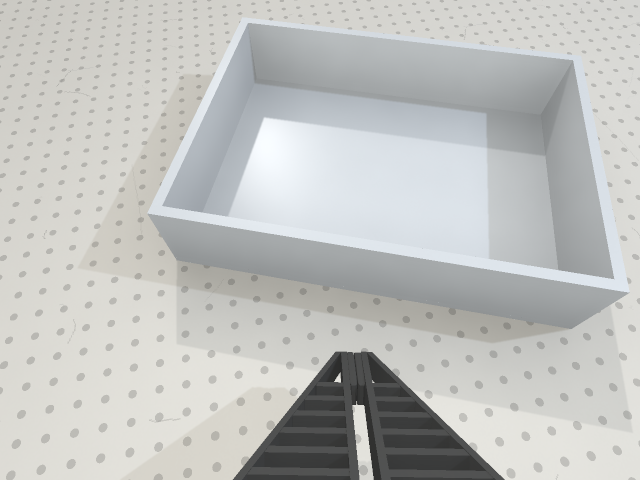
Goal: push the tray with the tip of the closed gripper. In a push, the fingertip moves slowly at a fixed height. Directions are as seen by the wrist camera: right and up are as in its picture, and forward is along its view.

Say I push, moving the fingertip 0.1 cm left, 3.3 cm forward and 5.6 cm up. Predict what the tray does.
It slides, and turns clockwise by about 5° (seen from above).

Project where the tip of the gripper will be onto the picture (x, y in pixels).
(344, 193)

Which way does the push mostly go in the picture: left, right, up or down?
up

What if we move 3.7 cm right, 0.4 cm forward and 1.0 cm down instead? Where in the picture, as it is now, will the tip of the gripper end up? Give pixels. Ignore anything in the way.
(465, 389)

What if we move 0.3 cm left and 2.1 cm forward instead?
(339, 344)
